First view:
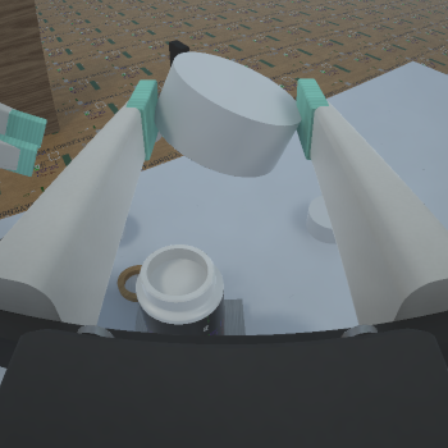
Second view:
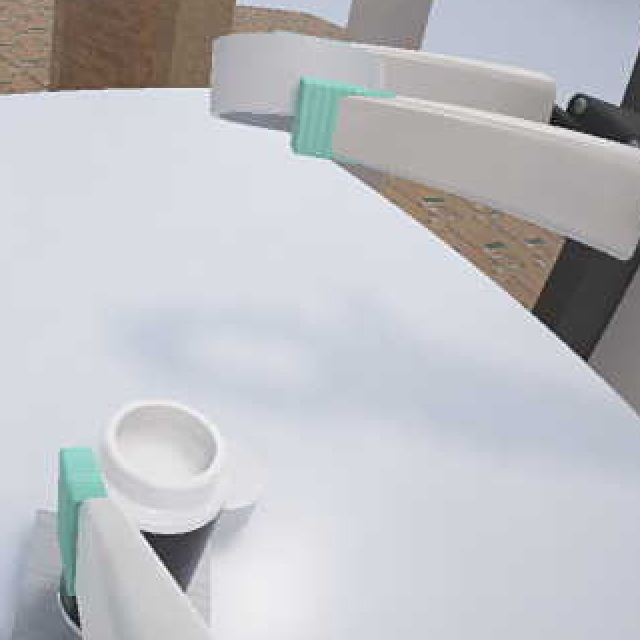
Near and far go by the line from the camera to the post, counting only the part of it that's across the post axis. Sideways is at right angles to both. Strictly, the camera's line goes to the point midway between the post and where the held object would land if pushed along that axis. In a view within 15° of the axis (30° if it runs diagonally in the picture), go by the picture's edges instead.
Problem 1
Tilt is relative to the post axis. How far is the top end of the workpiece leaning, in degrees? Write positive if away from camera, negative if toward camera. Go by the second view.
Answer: +23°
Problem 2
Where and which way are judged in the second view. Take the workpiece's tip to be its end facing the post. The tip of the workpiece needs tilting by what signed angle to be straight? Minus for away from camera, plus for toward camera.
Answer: -23°
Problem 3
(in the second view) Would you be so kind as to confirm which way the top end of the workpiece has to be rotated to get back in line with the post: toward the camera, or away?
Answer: Toward
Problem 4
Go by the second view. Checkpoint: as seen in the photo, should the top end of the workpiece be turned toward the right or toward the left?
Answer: right
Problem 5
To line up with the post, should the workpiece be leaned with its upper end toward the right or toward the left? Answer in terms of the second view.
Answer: Its upper end should be leaned toward the right.
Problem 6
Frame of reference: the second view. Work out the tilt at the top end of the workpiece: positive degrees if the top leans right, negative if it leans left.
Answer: -8°
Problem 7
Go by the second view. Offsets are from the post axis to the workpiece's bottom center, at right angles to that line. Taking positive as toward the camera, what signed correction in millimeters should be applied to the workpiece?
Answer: +25.4 mm
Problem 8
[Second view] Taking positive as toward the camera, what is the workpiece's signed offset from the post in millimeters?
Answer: -25.4 mm
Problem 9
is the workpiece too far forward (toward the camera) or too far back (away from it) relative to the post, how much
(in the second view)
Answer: too far back, 25.4 mm
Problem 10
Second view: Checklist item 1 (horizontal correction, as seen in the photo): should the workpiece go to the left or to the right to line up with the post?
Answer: Left
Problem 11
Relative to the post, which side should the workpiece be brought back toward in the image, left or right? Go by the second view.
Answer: Left
